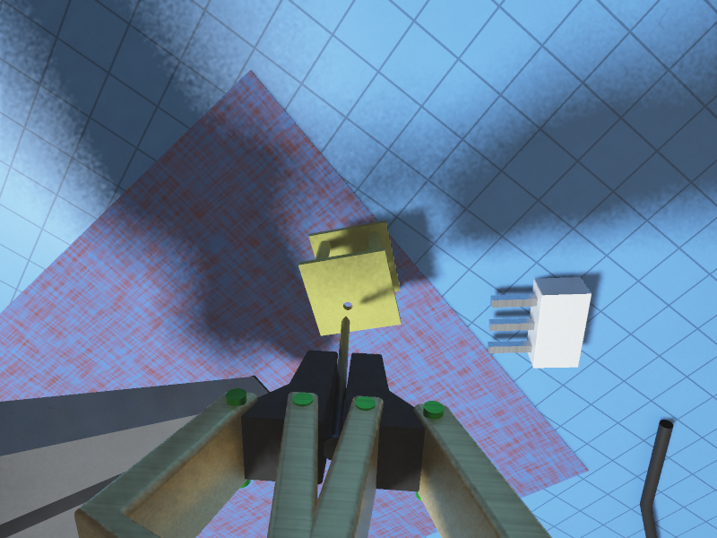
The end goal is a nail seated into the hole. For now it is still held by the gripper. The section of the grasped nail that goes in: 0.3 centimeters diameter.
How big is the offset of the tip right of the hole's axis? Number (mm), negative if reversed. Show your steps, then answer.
Tip at (346, 316), hole at (347, 306)
Gap along the axis ≈ 6.9 mm
Pushed straight in, it lands at (347, 306)
Its miss has a component of 0.2 px left
Scale that way ≈ 2.66 px/mm
Offset = 0.2 / 2.66 = 0.1 mm
Final answer: -0.1

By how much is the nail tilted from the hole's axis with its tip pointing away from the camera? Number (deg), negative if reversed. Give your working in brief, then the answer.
Tip at (346, 316)
50 mm back along its center line: (340, 395)
If it were straight, that would be at (330, 421)
The difference has a component of 24.7 px closer to the camera
At about 2.7 px/mm, that's 24.7 / 2.7 = 9.1 mm
Its tail end leans asin(9.1 / 50) = 10° that way, so its tip points farther from the camera
Final answer: 10

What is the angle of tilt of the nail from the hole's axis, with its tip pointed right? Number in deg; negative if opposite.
-2
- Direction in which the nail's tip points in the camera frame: [0.01, -0.32, 0.95]
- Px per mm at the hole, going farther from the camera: 2.2
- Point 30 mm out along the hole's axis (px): (340, 357)
